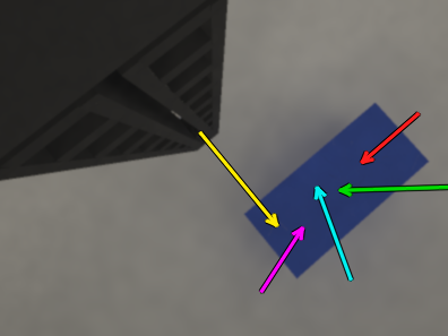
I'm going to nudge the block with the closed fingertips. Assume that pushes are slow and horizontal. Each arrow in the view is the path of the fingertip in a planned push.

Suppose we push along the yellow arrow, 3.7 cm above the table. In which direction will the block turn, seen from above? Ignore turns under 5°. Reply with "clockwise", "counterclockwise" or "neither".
counterclockwise
